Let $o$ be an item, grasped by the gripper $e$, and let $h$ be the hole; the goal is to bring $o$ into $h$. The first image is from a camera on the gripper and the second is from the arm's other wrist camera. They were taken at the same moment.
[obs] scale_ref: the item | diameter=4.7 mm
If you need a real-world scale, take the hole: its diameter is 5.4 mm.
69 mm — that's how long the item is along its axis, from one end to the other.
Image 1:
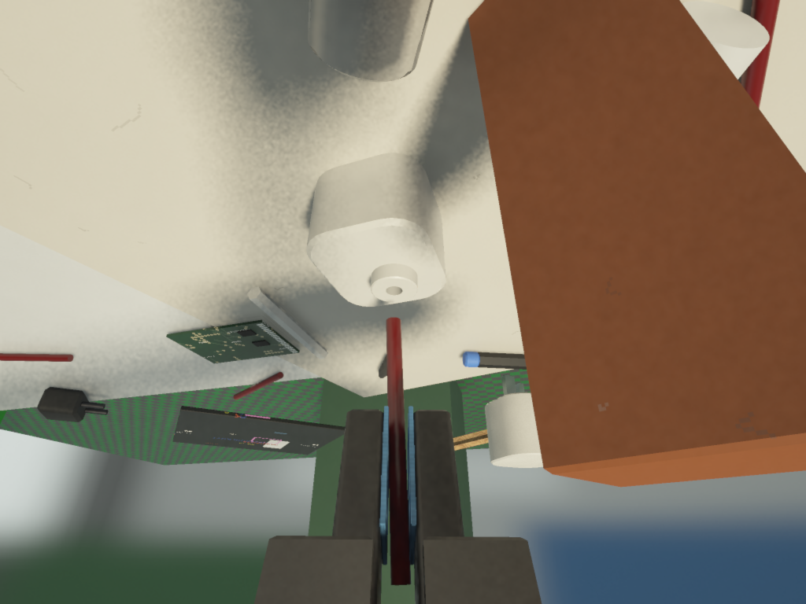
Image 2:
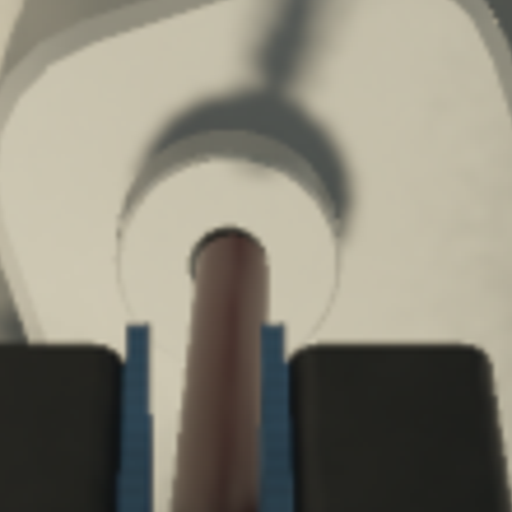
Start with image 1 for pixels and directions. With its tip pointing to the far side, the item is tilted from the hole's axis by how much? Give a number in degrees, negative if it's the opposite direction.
0
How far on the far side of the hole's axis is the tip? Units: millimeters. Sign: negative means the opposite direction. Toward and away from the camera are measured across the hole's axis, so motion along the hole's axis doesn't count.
+3.0
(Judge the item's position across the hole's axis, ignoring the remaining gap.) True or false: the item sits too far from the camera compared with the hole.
True
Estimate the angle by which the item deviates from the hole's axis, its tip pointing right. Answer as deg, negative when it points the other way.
-2
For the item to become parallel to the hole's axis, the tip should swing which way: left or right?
right
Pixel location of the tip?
(393, 320)
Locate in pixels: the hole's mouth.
(394, 290)
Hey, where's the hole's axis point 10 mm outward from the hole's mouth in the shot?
(393, 318)
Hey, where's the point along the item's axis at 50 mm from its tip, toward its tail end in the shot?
(398, 493)
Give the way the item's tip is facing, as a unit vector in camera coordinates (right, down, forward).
[-0.03, -0.86, 0.52]
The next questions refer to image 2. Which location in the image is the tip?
(232, 272)
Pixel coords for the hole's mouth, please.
(228, 265)
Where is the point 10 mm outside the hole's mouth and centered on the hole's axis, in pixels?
(229, 321)
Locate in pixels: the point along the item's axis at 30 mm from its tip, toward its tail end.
(218, 486)
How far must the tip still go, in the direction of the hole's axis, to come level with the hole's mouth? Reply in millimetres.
9.4 mm
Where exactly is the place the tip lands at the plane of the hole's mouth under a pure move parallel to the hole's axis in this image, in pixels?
(231, 221)
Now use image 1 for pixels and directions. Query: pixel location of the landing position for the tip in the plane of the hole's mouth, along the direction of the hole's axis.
(393, 295)
